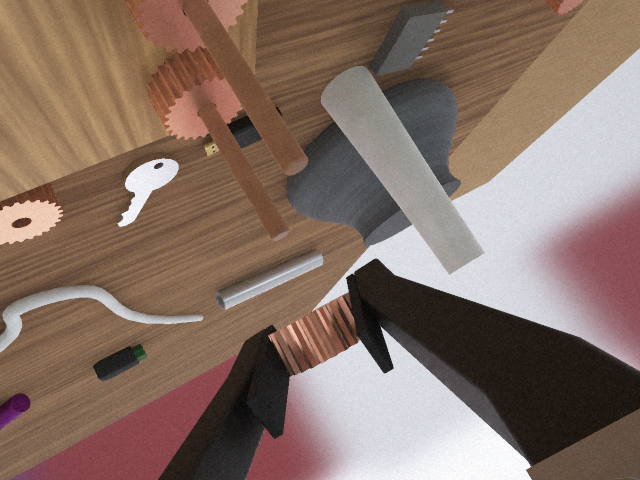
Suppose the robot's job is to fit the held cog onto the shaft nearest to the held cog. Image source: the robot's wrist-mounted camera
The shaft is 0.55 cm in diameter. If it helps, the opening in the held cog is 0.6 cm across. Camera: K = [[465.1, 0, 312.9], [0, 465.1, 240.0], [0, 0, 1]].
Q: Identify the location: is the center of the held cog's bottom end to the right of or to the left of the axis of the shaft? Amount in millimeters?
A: 3.4 mm left
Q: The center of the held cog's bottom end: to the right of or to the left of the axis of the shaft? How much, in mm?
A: 3.4 mm left
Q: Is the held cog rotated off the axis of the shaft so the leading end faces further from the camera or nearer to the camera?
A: nearer
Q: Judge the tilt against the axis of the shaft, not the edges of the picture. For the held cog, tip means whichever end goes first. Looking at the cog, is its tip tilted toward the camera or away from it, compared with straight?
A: toward
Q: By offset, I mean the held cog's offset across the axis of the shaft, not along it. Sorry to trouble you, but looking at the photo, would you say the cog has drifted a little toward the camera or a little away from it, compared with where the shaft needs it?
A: away
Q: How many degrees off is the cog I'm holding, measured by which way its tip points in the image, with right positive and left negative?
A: 2°
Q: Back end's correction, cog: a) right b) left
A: a
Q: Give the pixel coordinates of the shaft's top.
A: [281, 236]
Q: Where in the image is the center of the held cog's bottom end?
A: [311, 312]
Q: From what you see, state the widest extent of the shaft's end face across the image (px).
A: 21
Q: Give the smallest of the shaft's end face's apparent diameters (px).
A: 6
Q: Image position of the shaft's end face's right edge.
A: [290, 230]
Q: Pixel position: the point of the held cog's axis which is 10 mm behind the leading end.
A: [329, 346]
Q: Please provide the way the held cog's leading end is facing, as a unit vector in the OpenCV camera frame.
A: [-0.47, -0.87, 0.12]
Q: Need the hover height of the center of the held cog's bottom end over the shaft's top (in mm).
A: 20.9
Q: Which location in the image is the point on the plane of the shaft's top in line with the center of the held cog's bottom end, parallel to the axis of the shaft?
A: [273, 247]
